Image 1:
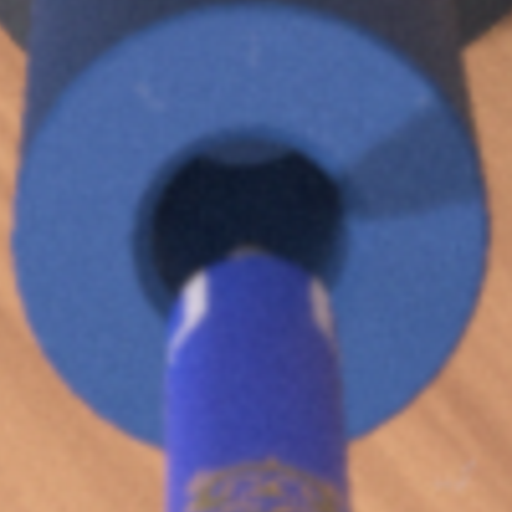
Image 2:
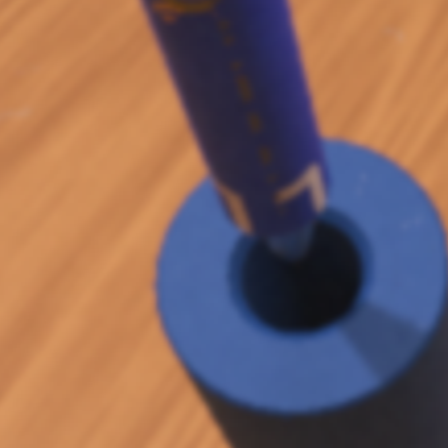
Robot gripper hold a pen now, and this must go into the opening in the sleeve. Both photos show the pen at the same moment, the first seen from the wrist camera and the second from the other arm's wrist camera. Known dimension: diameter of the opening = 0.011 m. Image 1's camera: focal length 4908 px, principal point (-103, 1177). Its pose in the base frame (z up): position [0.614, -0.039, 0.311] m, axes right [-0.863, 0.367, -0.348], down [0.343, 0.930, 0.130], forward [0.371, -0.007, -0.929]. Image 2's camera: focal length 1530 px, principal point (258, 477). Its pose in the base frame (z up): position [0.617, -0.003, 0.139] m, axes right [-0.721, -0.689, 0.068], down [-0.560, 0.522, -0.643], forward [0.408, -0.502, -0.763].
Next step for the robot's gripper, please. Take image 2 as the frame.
It's lined up and straight, so slide it straight in.
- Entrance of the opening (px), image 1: (250, 242)
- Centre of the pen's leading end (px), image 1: (250, 249)
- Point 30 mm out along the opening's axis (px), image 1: (258, 434)
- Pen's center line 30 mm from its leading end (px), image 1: (256, 441)
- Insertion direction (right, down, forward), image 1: [0.05, -0.48, 0.87]
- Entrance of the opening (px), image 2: (300, 271)
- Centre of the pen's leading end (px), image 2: (298, 264)
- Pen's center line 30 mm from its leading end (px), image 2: (240, 79)
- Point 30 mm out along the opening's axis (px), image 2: (243, 91)
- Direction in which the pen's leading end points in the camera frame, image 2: [0.16, 0.28, 0.95]
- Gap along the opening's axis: 1 mm
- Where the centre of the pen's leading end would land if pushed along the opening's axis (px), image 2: (300, 270)
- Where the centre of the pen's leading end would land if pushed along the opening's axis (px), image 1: (250, 241)
